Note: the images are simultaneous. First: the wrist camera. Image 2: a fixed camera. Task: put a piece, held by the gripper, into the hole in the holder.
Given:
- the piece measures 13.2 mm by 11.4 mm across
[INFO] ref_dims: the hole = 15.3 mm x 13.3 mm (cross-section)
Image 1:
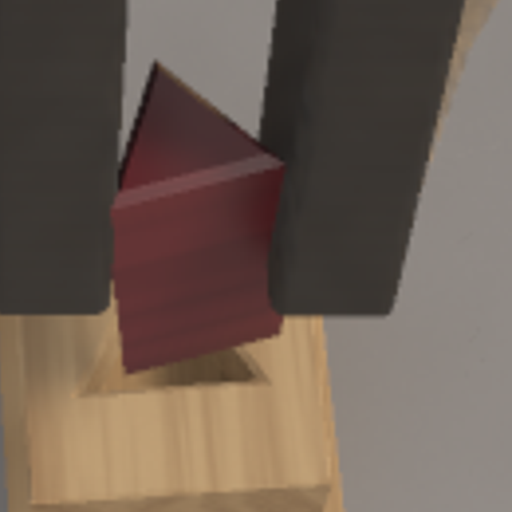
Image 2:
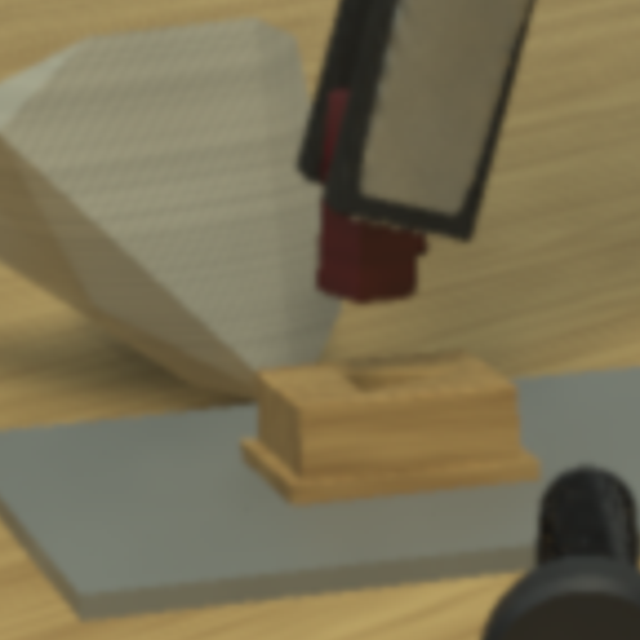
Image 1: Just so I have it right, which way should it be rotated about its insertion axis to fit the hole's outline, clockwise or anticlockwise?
Clockwise
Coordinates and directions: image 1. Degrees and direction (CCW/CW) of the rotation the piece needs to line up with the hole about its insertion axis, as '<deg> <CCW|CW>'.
10 CW
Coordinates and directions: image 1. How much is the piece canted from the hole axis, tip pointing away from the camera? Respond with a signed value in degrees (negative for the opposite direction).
-6
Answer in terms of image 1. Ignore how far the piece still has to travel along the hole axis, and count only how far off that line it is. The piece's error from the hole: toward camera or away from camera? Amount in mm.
Toward camera, 2.6 mm.
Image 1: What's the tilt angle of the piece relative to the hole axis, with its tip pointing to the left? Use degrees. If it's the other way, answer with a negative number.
-4
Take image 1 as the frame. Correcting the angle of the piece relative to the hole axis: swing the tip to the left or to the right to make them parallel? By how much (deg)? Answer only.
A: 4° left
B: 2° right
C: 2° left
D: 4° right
A
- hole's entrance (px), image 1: (166, 336)
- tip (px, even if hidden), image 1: (191, 320)
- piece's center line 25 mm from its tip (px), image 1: (182, 153)
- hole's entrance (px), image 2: (384, 376)
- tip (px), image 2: (362, 299)
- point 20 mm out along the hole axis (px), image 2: (378, 226)
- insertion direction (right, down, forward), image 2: [0.03, 0.99, 0.09]
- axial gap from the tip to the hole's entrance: 10.8 mm
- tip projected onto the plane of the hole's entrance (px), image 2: (366, 380)
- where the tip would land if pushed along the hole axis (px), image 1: (186, 366)
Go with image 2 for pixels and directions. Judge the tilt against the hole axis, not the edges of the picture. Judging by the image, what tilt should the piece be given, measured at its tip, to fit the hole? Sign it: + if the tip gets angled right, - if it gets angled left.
6°
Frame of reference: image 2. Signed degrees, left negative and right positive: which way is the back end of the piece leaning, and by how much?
+6°
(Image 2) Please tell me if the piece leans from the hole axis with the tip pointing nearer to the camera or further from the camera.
nearer
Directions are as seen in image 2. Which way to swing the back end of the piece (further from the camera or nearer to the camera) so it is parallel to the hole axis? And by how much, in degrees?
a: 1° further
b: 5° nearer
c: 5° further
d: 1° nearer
b
